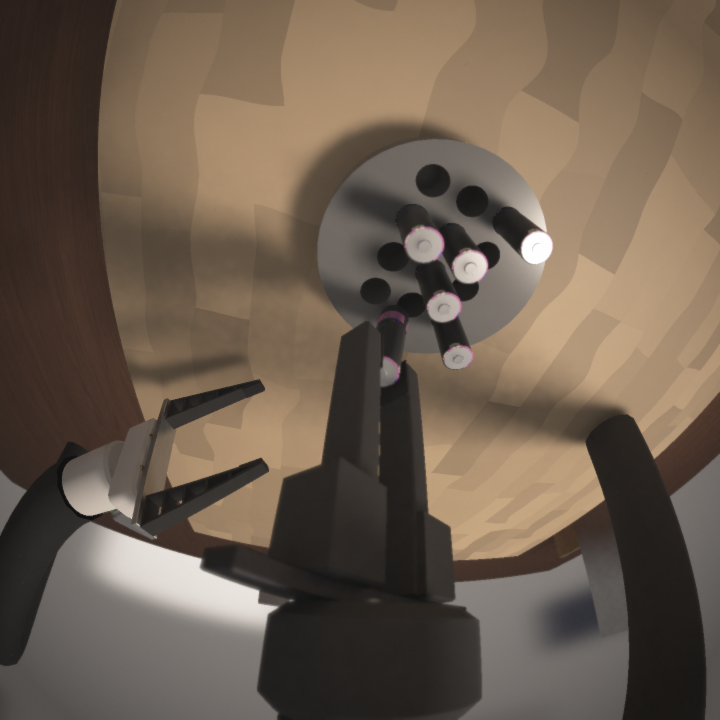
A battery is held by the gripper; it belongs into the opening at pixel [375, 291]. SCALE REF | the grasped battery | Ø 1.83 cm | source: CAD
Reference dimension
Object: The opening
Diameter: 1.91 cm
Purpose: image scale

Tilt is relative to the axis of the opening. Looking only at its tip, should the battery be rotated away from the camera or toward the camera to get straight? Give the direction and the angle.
Toward the camera, 11°
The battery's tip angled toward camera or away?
away
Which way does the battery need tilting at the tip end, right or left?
Left
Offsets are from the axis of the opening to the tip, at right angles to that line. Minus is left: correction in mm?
-10.2 mm
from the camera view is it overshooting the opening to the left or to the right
to the right
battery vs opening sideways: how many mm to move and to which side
10.2 mm, left
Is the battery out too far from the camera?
Yes
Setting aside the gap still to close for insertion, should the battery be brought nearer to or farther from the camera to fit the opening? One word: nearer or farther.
nearer
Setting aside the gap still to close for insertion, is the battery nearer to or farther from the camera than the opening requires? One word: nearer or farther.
farther
